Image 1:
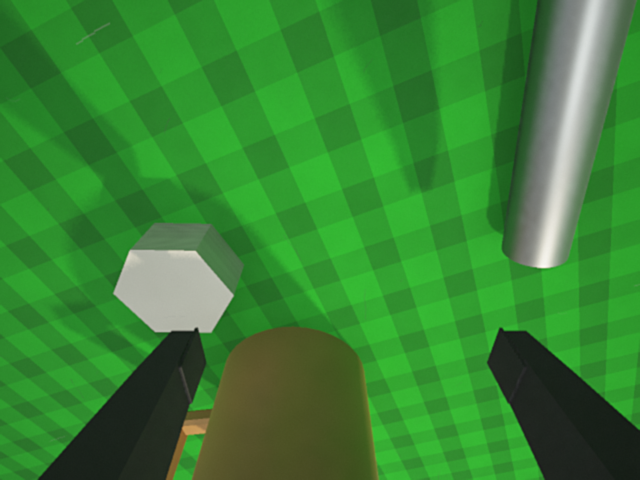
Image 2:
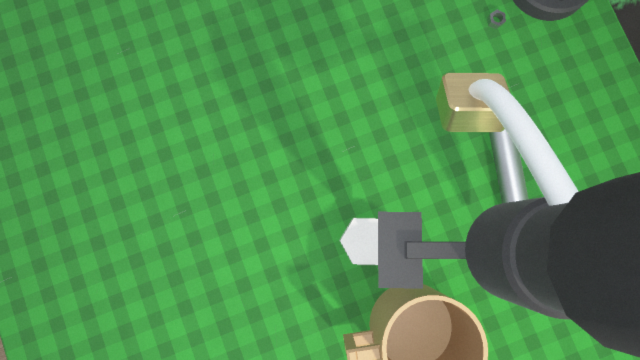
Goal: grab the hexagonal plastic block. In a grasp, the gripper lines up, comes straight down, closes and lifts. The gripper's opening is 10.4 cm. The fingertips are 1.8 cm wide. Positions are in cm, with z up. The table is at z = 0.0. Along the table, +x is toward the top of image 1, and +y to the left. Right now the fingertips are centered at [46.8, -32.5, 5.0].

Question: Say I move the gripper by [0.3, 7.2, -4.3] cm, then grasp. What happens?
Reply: It's held firmly, and lifts cleanly.

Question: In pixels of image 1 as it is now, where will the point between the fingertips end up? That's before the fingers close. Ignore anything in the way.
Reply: [185, 268]
